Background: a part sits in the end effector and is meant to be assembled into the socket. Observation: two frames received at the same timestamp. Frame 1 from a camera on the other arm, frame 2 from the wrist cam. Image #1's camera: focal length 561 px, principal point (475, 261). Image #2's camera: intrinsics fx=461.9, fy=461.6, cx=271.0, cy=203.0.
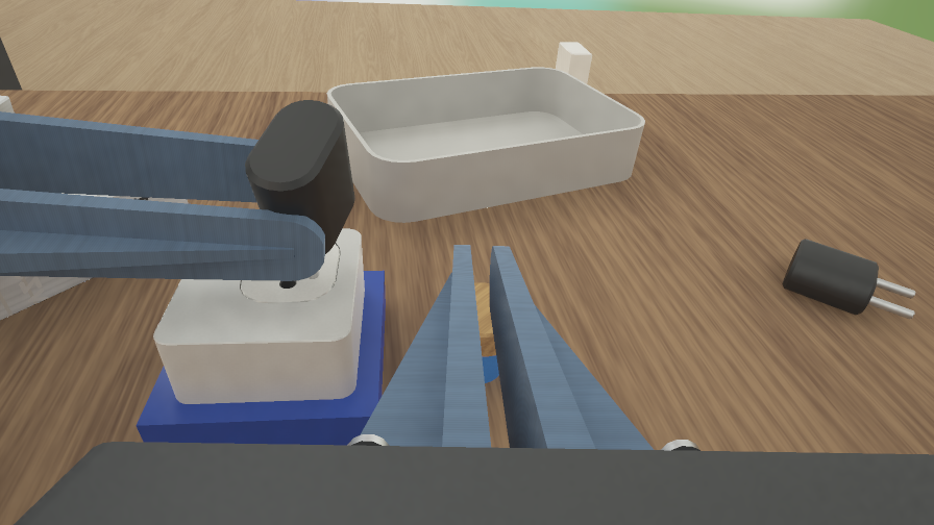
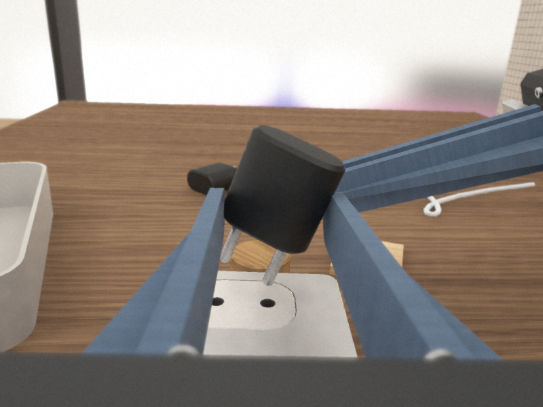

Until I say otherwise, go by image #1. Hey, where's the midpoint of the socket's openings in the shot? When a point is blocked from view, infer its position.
(292, 266)
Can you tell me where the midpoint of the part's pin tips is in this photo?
(323, 252)
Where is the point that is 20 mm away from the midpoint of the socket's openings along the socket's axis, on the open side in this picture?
(284, 219)
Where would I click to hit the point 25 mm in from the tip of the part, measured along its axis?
(312, 207)
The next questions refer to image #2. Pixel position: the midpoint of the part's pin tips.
(245, 271)
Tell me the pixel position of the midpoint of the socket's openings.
(242, 302)
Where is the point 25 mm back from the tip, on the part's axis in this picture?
(269, 217)
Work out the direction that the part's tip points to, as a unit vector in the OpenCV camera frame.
[-0.38, 0.86, 0.35]
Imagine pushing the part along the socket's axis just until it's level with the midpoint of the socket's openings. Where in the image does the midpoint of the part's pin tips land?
(244, 285)
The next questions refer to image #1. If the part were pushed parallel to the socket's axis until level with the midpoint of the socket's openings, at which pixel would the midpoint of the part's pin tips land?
(325, 267)
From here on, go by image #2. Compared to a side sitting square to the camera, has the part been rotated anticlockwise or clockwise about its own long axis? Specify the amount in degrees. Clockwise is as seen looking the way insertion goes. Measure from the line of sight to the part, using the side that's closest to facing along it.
9° clockwise
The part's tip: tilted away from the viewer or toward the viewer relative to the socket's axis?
Away
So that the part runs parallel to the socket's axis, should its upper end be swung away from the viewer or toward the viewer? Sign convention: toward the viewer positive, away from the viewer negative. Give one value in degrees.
-2
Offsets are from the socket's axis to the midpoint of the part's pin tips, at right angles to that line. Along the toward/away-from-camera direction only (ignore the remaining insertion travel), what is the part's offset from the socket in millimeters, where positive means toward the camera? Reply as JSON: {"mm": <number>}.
{"mm": -12}
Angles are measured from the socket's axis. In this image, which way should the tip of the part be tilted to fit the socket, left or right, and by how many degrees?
Right, 20 degrees
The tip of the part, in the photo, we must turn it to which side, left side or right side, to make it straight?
right
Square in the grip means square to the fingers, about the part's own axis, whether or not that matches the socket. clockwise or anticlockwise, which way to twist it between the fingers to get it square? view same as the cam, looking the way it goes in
anticlockwise
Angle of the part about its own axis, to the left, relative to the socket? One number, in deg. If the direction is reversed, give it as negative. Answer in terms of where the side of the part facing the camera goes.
18
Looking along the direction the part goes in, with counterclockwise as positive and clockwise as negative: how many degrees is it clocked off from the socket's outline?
-18°
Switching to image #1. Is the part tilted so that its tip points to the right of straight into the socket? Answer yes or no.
yes
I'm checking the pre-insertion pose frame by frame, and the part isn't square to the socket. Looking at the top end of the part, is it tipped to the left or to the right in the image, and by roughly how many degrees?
To the left, about 5°
